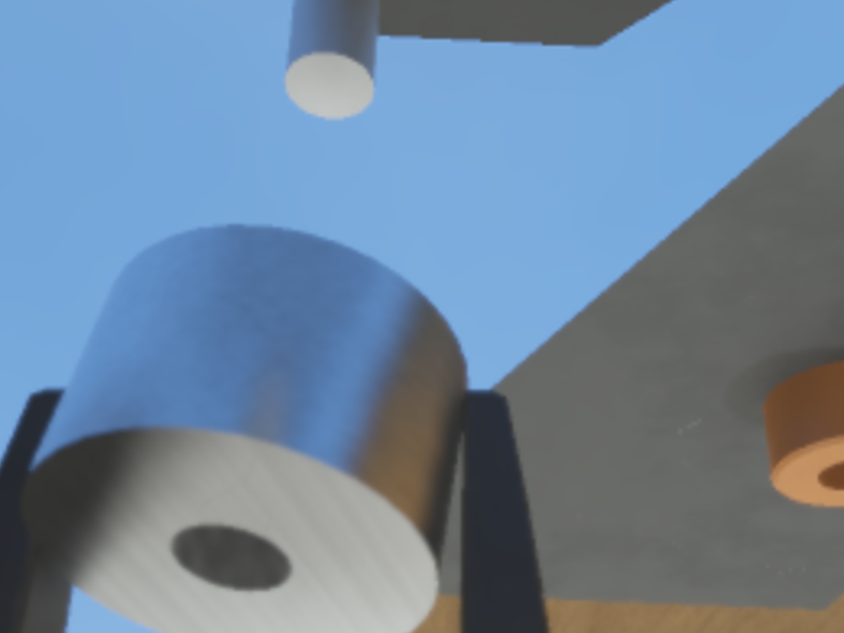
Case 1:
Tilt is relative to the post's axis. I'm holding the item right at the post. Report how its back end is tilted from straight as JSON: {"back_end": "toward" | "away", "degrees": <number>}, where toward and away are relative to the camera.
{"back_end": "toward", "degrees": 10}
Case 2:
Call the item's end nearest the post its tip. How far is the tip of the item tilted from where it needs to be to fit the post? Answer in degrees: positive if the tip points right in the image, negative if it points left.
+8°
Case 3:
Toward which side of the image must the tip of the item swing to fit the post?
Left
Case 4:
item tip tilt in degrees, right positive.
8
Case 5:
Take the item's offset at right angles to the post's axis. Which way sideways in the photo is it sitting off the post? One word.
left
